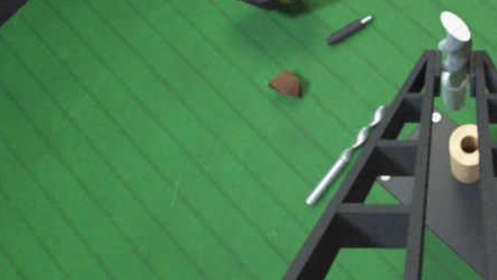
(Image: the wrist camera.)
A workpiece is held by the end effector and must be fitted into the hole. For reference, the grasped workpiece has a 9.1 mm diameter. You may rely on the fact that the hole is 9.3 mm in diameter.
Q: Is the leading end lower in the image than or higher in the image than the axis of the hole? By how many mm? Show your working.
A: Leading end at (454, 100), hole at (469, 144)
Gap along the axis ≈ 52.4 mm
Pushed straight in, it lands at (455, 131)
Its miss has a component of 13.5 px toward the top of the picture
Scale that way ≈ 1.98 px/mm
Offset = 13.5 / 1.98 = 6.8 mm
=> higher, 6.8 mm

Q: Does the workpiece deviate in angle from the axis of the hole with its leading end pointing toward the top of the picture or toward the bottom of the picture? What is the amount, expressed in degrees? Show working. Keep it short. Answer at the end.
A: Leading end at (454, 100)
50 mm back along its center line: (455, 74)
If it were straight, that would be at (453, 57)
The difference has a component of 17.0 px toward the bottom of the picture
At about 2.83 px/mm, that's 17.0 / 2.83 = 6.0 mm
Its back end leans asin(6.0 / 50) = 7° that way, so its leading end points toward the top of the picture
=> up, 7 deg

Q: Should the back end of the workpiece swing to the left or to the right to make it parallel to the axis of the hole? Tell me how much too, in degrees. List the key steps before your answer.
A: Leading end at (454, 100)
50 mm back along its center line: (455, 74)
If it were straight, that would be at (453, 57)
The difference has a component of 1.4 px to the right
At about 3.01 px/mm, that's 1.4 / 3.01 = 0.5 mm
Its back end leans asin(0.5 / 50) = 1° that way, so its leading end points to the left
=> left, 1 deg
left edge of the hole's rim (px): (460, 144)
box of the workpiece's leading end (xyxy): [446, 92, 463, 109]
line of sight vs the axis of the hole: 12 deg
